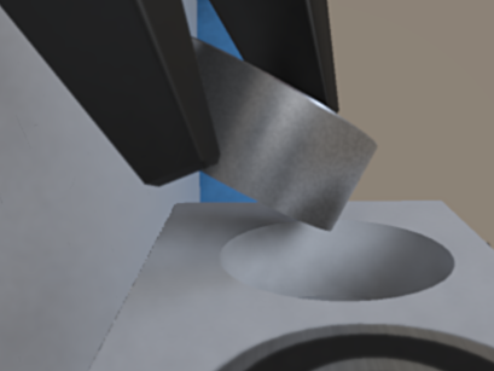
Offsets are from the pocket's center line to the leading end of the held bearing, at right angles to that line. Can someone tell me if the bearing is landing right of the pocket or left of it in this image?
It's landing left of it.
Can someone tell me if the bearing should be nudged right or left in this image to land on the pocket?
It should be nudged right.
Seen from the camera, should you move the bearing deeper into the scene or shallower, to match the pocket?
Shallower
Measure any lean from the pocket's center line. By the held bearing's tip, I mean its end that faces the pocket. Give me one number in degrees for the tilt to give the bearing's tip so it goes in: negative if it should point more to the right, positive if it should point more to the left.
-28°
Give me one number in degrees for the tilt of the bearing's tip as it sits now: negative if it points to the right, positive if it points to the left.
+28°
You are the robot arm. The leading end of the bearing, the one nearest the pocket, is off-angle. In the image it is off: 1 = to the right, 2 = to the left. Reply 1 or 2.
2
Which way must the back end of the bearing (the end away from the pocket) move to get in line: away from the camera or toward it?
Toward it
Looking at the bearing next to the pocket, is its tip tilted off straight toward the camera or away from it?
Its tip is tilted off toward the camera.
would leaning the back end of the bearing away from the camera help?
no
